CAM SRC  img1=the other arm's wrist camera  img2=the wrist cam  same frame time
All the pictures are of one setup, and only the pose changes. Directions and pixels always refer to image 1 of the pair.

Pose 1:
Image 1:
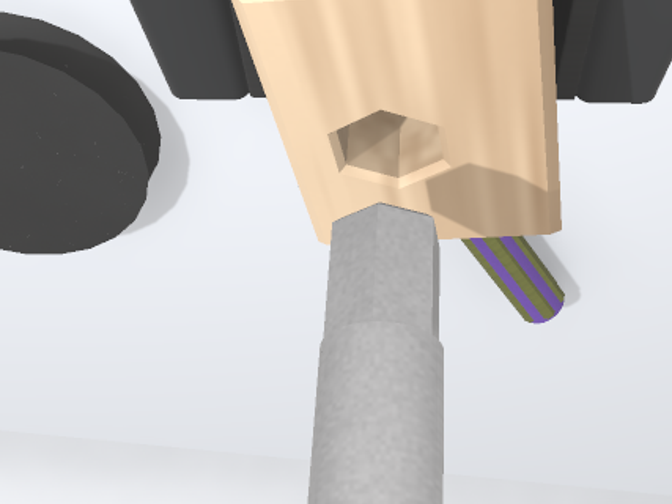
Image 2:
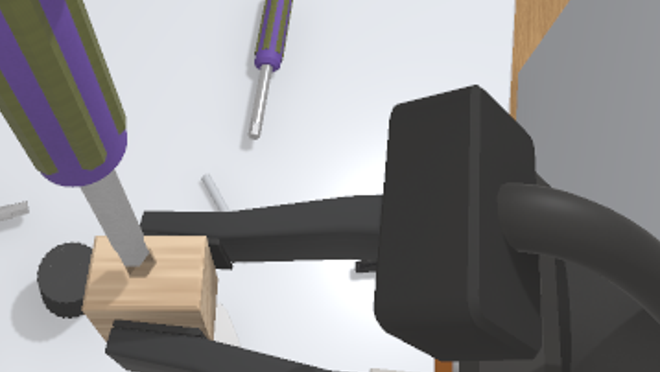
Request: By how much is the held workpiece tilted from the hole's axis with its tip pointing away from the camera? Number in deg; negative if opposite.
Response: 0.0

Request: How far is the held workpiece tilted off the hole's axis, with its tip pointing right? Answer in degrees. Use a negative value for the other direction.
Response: 0.0

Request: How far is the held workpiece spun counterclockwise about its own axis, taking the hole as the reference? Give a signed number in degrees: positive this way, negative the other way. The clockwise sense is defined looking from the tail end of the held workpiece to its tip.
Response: 0.0

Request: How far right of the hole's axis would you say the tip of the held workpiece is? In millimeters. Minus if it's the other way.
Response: 0.0
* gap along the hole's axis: 7.4 mm

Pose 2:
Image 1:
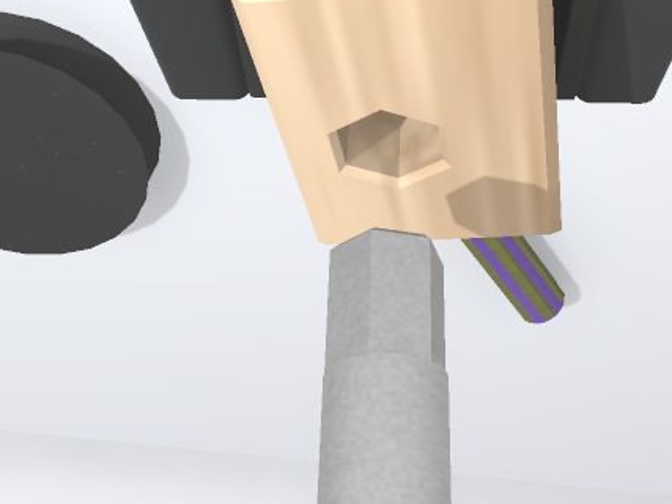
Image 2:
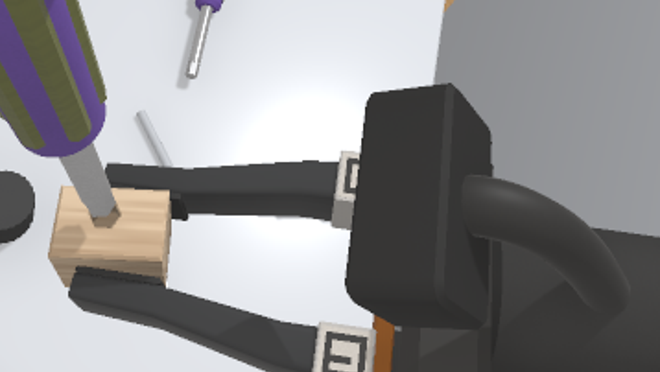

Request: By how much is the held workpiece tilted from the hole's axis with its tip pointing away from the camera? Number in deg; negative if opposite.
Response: -2.3

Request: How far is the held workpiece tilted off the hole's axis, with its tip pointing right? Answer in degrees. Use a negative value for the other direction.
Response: -1.5

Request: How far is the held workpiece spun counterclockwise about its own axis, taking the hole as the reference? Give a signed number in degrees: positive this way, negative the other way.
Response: 7.1

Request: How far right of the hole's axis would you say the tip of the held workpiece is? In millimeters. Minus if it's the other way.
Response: 0.1
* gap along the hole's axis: 9.2 mm

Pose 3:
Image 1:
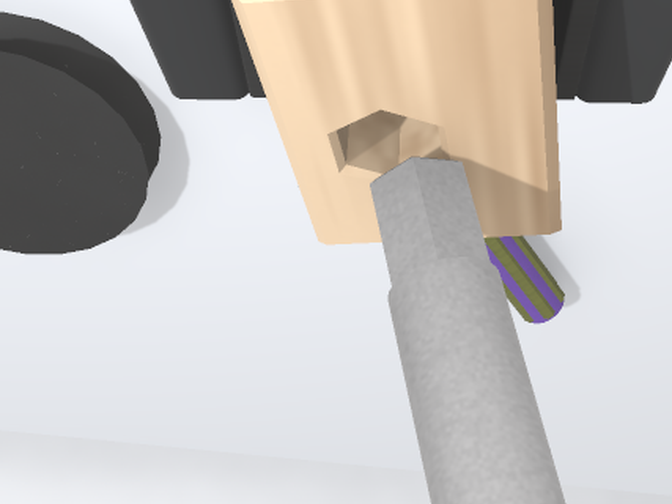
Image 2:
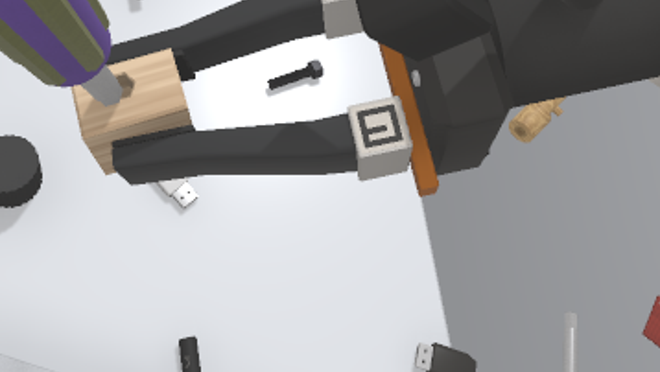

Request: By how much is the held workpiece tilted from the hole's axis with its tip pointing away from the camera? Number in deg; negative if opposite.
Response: 0.9

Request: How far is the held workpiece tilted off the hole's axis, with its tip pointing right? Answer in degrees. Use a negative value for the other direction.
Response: -12.6

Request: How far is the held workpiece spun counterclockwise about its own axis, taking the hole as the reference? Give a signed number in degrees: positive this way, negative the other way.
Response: 0.0

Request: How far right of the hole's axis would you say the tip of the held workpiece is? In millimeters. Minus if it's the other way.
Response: 2.3
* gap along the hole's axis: 0.9 mm

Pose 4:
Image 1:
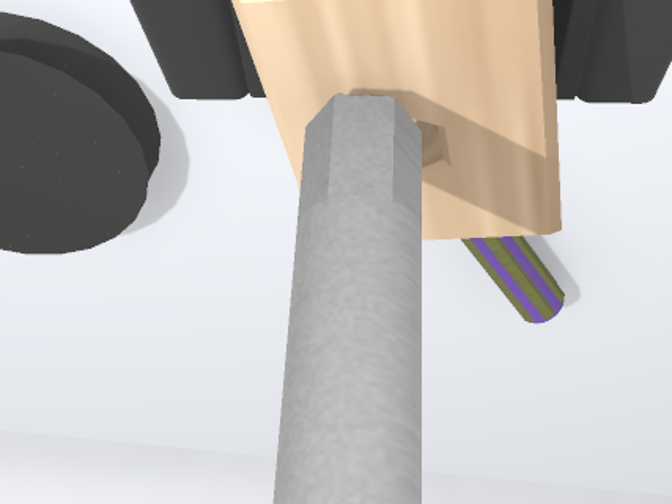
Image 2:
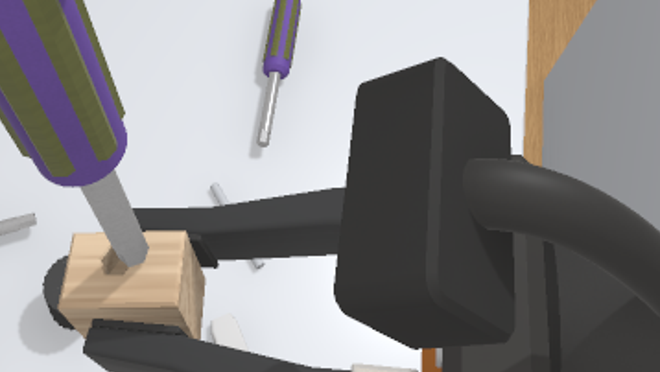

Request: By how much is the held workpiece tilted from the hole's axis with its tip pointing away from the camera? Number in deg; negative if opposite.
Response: 2.8

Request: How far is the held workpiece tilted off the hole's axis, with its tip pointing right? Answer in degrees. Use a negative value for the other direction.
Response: -0.9

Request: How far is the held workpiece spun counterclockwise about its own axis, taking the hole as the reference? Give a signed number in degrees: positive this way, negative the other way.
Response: 19.8

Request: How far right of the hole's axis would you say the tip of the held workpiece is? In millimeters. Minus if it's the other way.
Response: -2.2
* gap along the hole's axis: 1.1 mm
